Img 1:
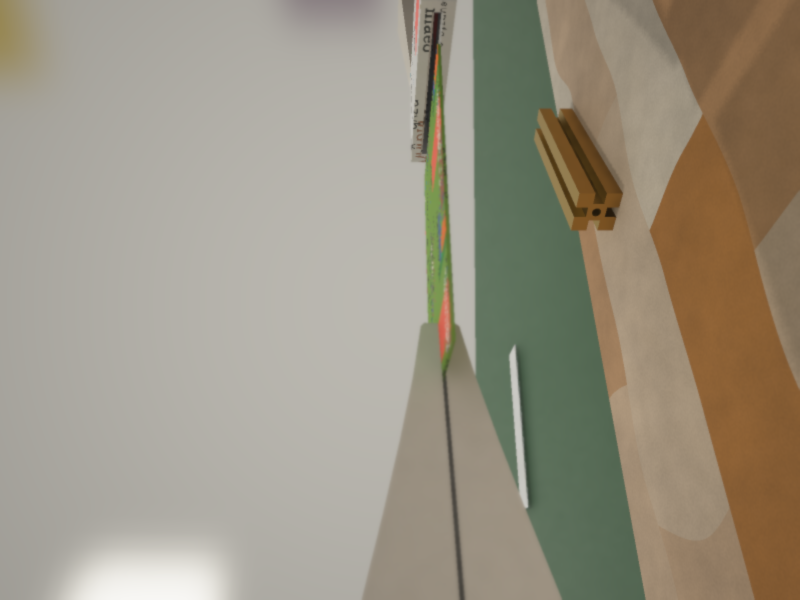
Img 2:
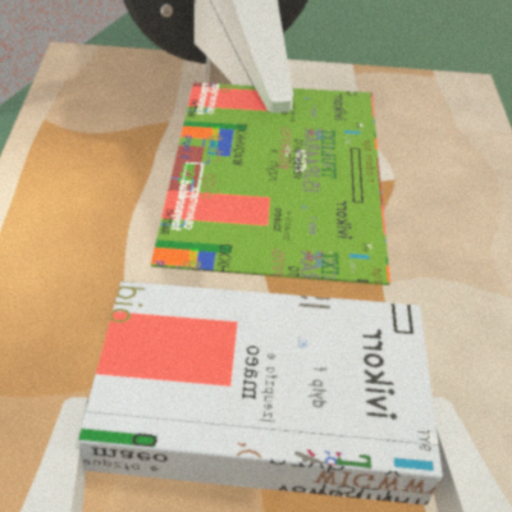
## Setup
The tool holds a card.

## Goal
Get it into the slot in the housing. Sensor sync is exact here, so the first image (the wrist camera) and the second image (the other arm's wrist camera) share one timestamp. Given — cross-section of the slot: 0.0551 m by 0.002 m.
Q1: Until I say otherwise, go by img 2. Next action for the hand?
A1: It's lined up and straight, so slide it straight in.
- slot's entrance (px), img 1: (430, 94)
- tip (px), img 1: (431, 120)
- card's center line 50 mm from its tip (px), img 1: (436, 257)
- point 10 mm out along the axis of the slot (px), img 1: (431, 117)
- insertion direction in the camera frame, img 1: [0.00, -0.89, 0.46]
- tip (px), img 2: (268, 275)
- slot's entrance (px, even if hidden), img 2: (266, 309)
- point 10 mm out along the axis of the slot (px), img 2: (268, 279)
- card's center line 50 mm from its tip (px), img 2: (277, 153)
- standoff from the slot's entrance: 11.3 mm
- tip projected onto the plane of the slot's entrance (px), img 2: (266, 309)
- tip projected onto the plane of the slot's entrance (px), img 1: (430, 94)
